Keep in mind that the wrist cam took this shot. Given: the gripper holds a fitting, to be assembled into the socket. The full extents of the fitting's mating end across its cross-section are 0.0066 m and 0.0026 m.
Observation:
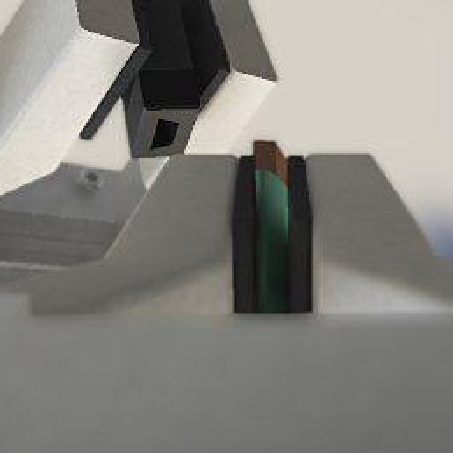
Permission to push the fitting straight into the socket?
Not yet. Swing the fitting's back end 13° to the right and 4° away from the viewer, pivoting on its leading end. Twist it 36° clockwise, as seen from its back end. Shift the fitting 12.4 mm to the left and 3.5 mm away from the viewer. Then slide it straight in.
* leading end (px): (271, 151)
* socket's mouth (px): (165, 134)
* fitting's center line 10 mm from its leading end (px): (272, 226)
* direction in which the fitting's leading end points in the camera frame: [-0.01, -0.77, 0.64]
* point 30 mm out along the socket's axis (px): (208, 368)
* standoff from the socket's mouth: 8.2 mm
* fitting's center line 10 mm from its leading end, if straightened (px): (292, 225)
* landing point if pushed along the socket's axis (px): (256, 97)
